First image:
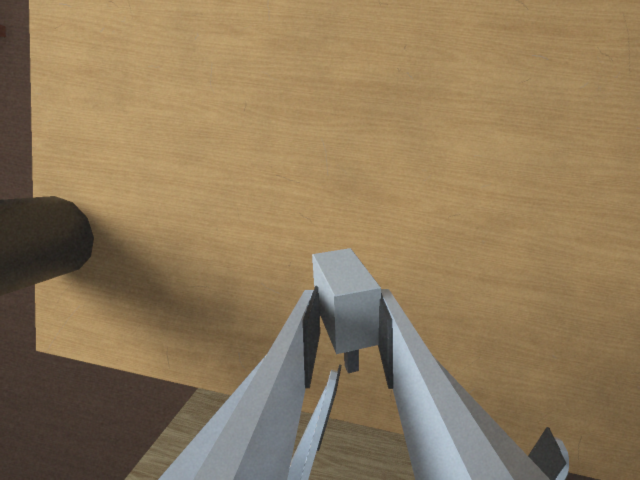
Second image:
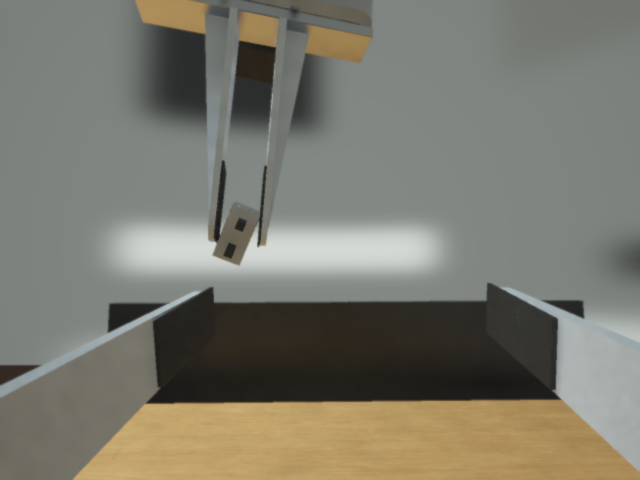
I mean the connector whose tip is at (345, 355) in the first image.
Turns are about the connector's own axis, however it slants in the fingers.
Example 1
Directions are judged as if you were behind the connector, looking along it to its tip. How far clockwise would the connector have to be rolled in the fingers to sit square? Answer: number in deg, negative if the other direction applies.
17.2
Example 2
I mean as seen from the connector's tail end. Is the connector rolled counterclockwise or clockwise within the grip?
Counterclockwise
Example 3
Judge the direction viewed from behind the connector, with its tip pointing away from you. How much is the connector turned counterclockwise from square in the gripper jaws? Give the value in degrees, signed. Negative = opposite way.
17.2
